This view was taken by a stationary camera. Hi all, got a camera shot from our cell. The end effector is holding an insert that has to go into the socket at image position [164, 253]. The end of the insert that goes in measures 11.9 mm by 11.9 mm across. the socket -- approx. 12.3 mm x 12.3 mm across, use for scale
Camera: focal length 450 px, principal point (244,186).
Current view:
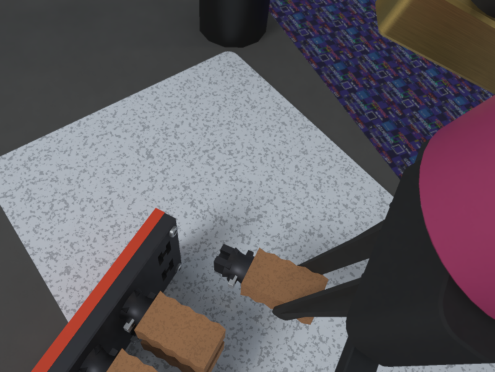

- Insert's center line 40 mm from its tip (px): (285,287)
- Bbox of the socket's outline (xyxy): [157, 240, 171, 266]
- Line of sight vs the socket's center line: 73°
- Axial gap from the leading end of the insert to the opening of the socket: 30.3 mm
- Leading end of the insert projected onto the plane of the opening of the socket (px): (172,233)
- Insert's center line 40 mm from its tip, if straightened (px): (283,291)
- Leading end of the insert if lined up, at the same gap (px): (210,277)
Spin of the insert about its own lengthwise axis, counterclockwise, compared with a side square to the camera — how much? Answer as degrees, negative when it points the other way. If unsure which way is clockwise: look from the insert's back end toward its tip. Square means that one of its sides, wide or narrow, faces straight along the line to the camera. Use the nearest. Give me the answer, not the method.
-23
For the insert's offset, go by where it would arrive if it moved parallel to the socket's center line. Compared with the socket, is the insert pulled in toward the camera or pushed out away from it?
Pulled in
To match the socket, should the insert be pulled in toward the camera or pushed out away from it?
Pushed out
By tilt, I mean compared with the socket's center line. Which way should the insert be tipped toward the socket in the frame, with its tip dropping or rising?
rising
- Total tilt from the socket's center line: 3°
